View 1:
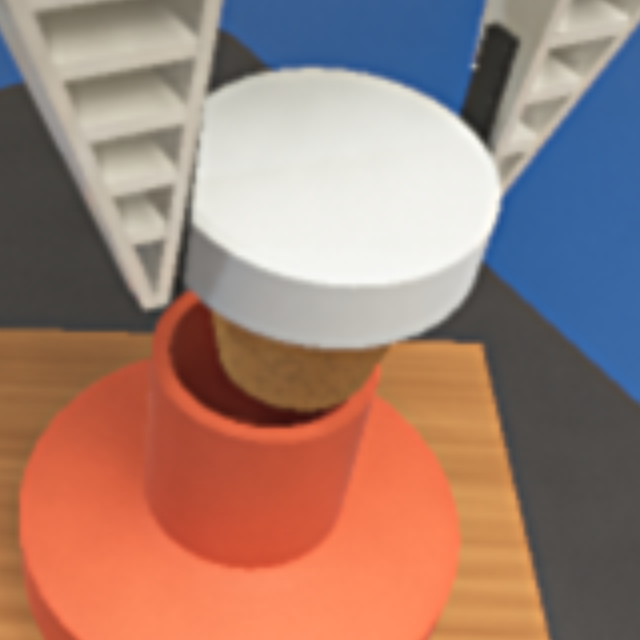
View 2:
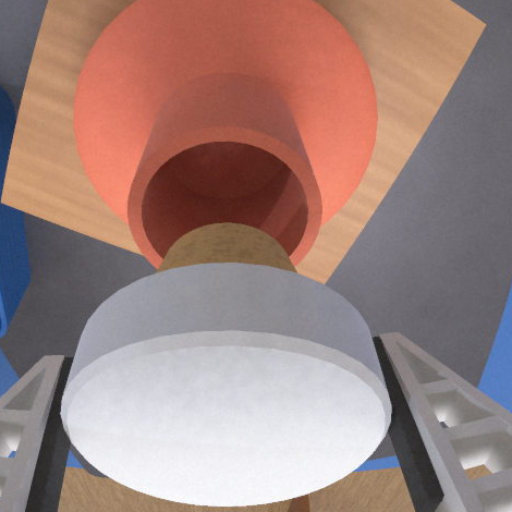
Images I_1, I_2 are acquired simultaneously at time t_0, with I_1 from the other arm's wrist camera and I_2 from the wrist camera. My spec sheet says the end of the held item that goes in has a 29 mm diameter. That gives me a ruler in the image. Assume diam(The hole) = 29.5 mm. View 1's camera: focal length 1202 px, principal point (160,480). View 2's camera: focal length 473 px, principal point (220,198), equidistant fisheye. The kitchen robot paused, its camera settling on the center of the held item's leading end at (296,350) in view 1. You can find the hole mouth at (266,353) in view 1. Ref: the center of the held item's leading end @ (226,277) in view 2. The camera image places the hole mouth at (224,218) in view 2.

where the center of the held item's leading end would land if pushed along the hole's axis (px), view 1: (289,385)
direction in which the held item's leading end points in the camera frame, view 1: [-0.05, 0.61, 0.79]
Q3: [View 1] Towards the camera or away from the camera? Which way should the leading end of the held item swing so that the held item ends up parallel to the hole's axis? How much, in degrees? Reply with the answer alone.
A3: 0 degrees
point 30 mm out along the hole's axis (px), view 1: (293,195)
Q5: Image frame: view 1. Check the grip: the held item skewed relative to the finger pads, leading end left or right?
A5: right
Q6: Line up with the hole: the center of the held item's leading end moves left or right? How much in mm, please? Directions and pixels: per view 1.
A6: 4.3 mm left
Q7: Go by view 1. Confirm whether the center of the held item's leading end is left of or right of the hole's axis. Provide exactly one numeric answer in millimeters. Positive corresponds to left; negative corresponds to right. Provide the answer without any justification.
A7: -4.3
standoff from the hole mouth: 7.5 mm
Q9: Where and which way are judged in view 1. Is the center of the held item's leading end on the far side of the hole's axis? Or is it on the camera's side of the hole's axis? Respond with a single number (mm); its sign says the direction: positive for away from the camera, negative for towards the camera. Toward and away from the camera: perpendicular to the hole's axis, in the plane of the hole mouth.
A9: -5.6
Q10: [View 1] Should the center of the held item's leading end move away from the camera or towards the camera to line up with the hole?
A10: away
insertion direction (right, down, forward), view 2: [0.01, -0.51, 0.86]
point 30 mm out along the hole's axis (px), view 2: (223,348)
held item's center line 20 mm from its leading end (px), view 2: (226,368)
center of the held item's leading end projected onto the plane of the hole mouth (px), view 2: (226,250)
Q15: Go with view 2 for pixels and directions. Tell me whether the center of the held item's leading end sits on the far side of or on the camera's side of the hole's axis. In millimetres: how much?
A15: 7.1 mm to the far side
